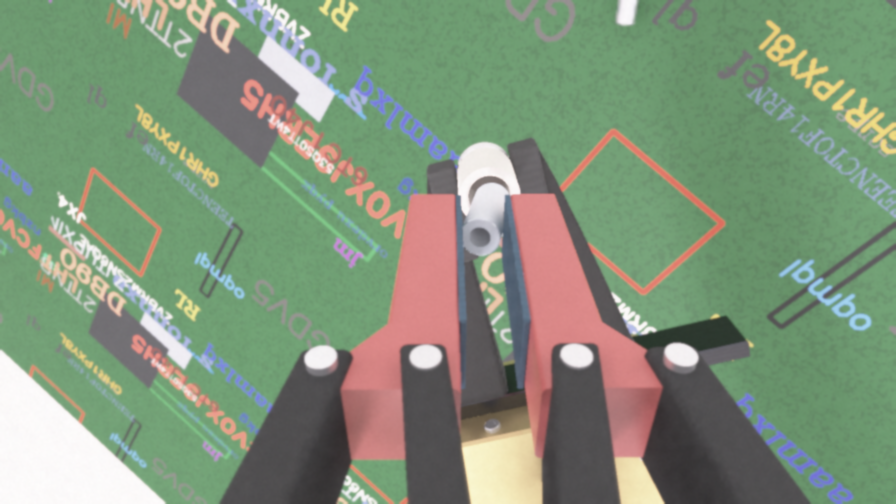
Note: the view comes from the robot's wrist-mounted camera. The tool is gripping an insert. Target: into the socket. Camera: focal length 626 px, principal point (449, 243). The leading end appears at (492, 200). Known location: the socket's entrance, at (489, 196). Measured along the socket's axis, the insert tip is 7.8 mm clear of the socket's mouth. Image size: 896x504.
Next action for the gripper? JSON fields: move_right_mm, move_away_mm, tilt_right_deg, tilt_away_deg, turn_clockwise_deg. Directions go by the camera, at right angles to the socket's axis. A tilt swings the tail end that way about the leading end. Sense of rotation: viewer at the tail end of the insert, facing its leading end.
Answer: {"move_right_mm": -0.5, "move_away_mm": 2.0, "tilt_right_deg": 10, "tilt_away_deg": 2, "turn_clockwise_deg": 0}
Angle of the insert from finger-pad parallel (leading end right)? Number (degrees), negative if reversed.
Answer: 10.5
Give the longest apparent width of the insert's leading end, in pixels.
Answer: 36 px
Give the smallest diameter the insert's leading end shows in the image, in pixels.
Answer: 33 px
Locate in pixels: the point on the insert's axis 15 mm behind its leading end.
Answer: (484, 223)
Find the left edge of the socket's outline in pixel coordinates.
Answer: (468, 200)
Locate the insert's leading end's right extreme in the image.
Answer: (509, 197)
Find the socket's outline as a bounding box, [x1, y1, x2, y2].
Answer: [468, 176, 510, 216]
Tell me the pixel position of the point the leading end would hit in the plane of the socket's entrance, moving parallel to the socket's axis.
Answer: (490, 189)
